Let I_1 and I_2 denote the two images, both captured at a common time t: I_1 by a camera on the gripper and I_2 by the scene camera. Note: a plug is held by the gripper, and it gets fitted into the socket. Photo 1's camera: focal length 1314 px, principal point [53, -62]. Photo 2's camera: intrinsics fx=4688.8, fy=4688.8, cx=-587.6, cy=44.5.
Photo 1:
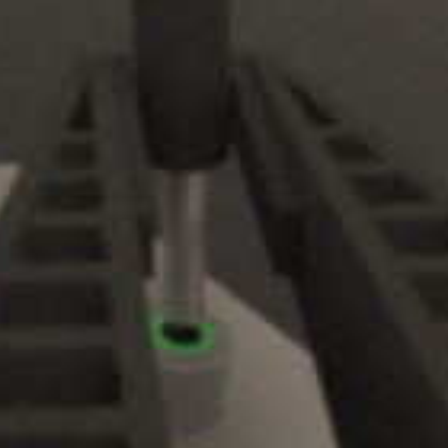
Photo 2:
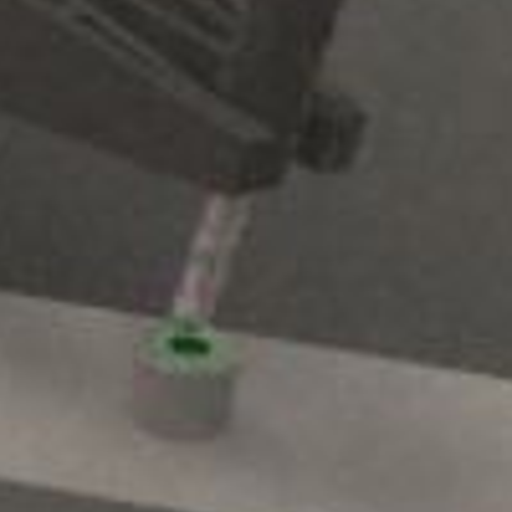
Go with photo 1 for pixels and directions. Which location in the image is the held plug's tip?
[184, 319]

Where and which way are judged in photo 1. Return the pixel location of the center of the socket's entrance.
[181, 332]

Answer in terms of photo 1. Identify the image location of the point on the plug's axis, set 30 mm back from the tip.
[181, 31]

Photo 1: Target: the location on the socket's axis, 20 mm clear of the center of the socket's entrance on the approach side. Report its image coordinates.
[207, 155]

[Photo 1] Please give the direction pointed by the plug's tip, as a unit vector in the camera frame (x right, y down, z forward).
[0.04, 0.96, 0.28]

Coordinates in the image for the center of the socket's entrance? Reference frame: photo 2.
[188, 346]

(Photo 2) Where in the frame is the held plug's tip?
[187, 325]

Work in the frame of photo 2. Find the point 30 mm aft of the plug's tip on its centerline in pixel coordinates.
[275, 58]

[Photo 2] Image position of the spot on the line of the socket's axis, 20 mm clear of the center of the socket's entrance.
[219, 169]

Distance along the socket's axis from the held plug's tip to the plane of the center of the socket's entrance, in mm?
2.1 mm

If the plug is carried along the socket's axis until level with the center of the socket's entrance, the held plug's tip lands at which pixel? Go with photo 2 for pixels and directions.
[184, 343]

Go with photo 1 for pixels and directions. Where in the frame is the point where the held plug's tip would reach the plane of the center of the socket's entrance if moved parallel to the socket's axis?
[181, 336]

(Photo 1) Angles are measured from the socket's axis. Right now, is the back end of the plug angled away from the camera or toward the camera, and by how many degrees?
Away from the camera, 2.7 degrees

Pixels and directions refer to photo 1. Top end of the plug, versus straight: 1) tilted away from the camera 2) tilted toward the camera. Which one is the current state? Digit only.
1

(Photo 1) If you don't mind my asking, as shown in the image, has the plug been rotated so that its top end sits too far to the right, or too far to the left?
Its top end sits 7.9° too far to the left.

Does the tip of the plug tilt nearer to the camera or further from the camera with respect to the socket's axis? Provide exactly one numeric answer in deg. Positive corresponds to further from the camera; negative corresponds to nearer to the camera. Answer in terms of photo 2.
-3.5

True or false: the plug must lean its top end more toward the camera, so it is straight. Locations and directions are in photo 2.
True

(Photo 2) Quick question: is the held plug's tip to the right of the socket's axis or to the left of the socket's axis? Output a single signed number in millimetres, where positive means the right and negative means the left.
-0.5

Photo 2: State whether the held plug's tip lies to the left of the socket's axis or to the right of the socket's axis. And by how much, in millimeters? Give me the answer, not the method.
left, 0.5 mm
